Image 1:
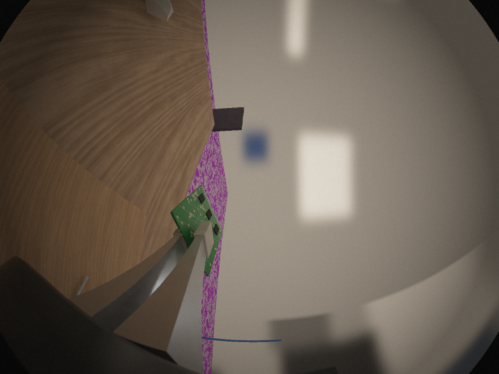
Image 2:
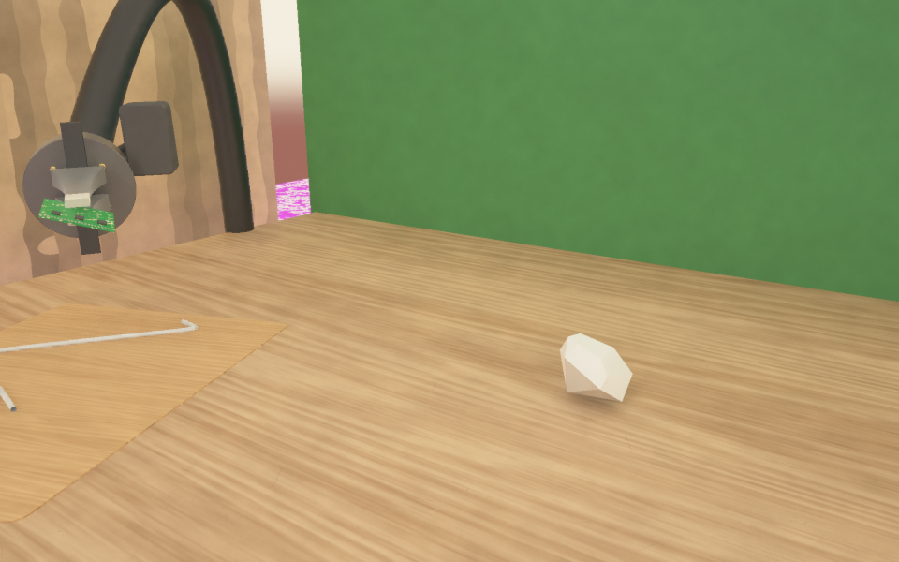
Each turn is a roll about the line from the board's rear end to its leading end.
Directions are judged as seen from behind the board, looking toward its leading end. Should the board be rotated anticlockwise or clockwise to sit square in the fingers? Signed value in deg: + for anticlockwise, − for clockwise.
-19
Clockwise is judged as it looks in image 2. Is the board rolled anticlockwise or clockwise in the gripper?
clockwise
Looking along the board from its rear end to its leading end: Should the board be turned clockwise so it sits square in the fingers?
yes
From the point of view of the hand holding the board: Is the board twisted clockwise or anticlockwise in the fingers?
anticlockwise
